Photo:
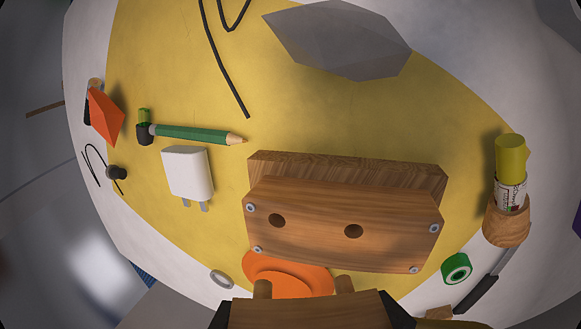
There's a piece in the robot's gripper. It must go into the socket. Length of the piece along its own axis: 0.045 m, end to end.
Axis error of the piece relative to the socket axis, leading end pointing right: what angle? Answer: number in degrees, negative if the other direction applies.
-19
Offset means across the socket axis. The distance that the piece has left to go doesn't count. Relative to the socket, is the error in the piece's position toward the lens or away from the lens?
Away from the lens
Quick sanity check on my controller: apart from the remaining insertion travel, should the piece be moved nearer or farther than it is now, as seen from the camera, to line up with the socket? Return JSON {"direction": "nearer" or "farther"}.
{"direction": "nearer"}
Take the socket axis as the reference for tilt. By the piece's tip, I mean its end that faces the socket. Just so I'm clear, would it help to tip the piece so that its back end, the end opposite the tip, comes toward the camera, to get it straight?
No
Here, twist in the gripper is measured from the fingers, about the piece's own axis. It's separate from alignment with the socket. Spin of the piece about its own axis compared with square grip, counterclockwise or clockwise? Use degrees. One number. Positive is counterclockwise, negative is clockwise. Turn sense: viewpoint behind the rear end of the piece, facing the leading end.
0
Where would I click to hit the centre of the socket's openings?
(314, 226)
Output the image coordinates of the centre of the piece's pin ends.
(303, 282)
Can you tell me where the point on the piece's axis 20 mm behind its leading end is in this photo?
(307, 318)
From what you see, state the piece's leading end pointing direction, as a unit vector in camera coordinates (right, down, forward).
[-0.05, -0.36, 0.93]
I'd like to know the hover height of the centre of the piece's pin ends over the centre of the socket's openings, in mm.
19 mm
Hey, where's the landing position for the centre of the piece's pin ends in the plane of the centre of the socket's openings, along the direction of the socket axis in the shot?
(311, 255)
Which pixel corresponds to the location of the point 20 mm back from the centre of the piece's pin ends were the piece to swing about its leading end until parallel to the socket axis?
(291, 317)
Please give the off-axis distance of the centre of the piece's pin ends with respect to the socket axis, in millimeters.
21 mm
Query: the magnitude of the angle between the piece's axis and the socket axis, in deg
19°
